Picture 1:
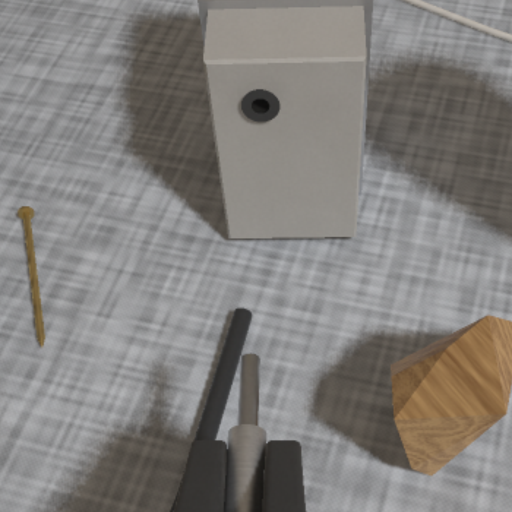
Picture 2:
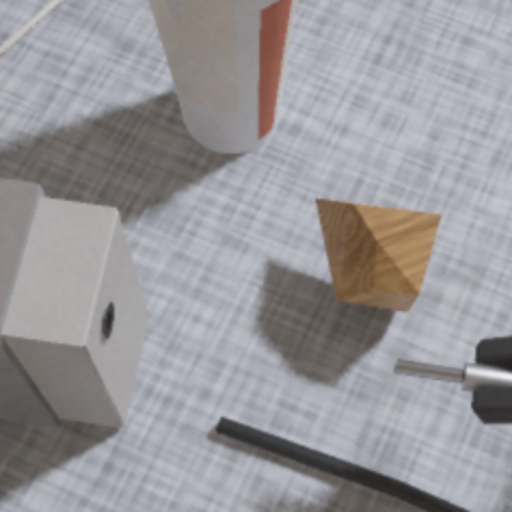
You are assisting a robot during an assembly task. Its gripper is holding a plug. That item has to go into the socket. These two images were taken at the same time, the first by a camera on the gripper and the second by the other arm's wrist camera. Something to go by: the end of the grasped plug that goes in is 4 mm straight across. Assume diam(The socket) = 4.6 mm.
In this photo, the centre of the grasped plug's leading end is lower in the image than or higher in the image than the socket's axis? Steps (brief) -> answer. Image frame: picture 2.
Tip at (394, 366), socket at (109, 320)
Gap along the axis ≈ 74.2 mm
Pushed straight in, it lands at (110, 323)
Its miss has a component of 2.7 px toward the bottom of the picture
Scale that way ≈ 3.89 px/mm
Offset = 2.7 / 3.89 = 0.7 mm
So: Lower
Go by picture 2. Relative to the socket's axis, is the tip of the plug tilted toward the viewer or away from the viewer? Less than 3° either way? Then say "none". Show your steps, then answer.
If it were straight, the plug would be seen about 95° from end-on
It's seen about 95° from end-on
Its back end leans 95 - 95 = 0°
So: none
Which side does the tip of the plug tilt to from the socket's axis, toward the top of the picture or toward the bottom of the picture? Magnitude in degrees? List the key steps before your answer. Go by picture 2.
Tip at (394, 366)
20 mm back along its center line: (471, 377)
If it were straight, that would be at (471, 377)
The difference has a component of 0.0 px toward the top of the picture
At about 3.91 px/mm, that's 0.0 / 3.91 = 0.0 mm
Its back end leans asin(0.0 / 20) = 0° that way
So: 0°
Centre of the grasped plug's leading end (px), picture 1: (250, 356)
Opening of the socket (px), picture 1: (260, 106)
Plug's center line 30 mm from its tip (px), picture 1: (245, 490)
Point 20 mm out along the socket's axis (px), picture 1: (258, 162)
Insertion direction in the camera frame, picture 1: [0.01, -0.87, 0.50]
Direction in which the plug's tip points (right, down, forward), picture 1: [0.01, -0.87, 0.50]
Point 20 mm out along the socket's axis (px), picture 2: (185, 332)
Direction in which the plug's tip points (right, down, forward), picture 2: [-0.99, -0.15, 0.02]
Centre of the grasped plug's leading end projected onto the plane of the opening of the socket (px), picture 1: (260, 111)
